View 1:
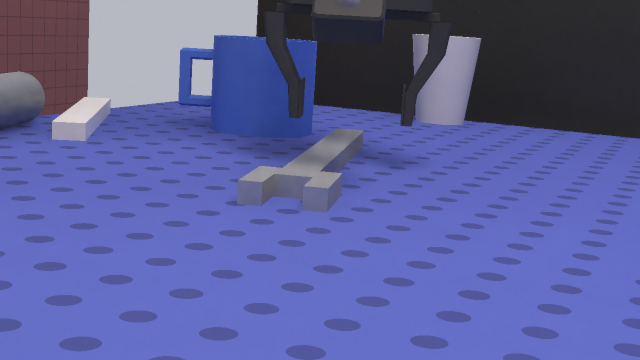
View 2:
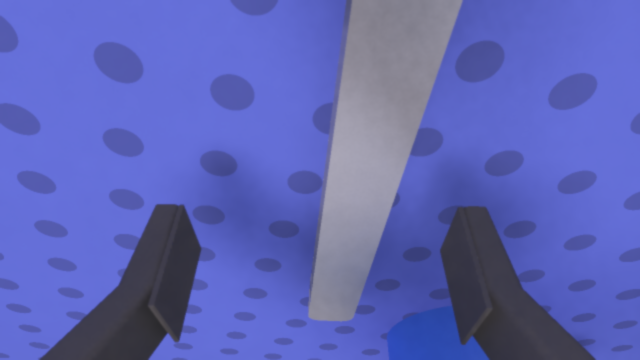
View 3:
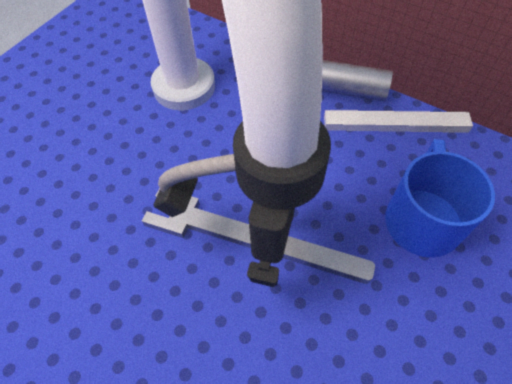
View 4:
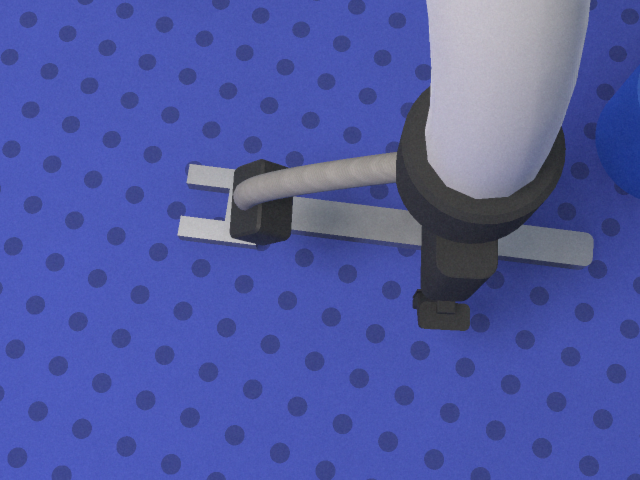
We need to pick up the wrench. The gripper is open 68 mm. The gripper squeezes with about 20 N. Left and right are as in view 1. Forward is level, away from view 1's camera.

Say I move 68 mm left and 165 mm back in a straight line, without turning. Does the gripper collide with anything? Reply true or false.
false
